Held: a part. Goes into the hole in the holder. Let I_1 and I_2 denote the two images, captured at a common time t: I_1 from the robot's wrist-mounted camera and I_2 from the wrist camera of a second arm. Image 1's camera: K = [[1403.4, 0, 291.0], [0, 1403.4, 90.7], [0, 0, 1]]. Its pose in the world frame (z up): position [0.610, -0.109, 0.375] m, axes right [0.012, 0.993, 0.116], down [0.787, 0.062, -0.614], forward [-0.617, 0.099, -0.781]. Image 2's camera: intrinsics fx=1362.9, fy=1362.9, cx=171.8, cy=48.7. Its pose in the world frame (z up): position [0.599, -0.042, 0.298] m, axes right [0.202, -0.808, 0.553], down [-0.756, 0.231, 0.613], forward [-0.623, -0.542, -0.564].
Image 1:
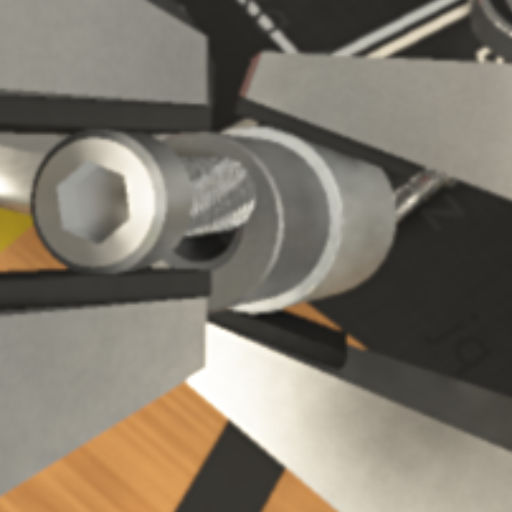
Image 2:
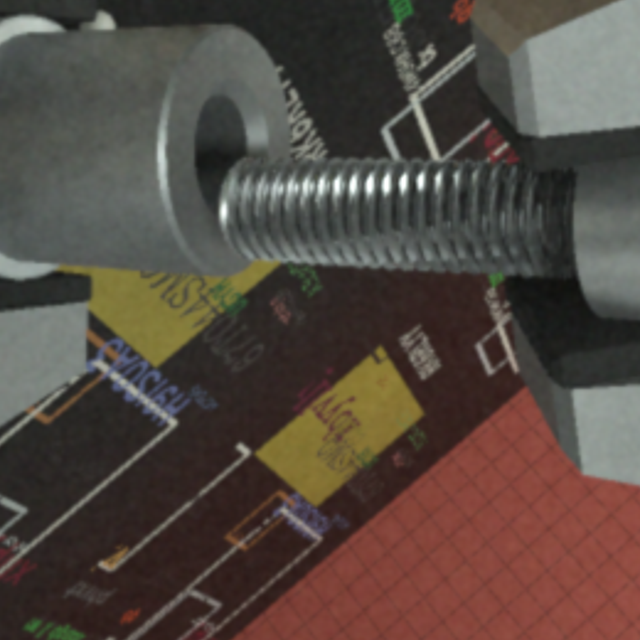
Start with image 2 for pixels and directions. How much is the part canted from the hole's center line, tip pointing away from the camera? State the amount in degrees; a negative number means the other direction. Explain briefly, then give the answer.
If it were straight, the part would be seen about 60° from end-on
It's seen about 58° from end-on
Its tail end leans 60 - 58 = 2° toward the camera, so its tip points away from the camera
Answer: 2

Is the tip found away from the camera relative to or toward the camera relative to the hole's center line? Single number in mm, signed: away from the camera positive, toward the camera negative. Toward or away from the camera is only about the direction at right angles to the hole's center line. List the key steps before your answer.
Image 2: tip at (245, 208), hole at (232, 150)
Image 1: tip at (222, 194), hole at (195, 222)
Let g be the gap along the axis, d the offset away from image 2's camera, and s the offset downward in image 2
s ≈ 4.5 mm
In image 2 it looks 1.0 mm out along the axis: 0.86 g + 0.52 d - 0.01 s = 1.0
In image 1 it looks -3.1 mm out along the axis: 0.35 g + 0.84 d - 0.41 s = -3.1
Solving: g = 2.8 mm, d = -2.7 mm
Answer: -2.7

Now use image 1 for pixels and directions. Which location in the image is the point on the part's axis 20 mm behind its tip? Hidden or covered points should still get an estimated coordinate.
(157, 198)

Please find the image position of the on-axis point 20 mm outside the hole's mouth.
(123, 226)

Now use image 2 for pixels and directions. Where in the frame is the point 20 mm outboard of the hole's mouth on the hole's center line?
(470, 154)

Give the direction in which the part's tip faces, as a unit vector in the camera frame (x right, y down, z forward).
[-0.82, 0.04, 0.58]

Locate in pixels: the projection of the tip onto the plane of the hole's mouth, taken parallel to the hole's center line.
(213, 206)

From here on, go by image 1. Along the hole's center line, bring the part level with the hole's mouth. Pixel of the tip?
(231, 193)

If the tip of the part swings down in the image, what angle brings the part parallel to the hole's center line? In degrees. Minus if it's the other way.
1
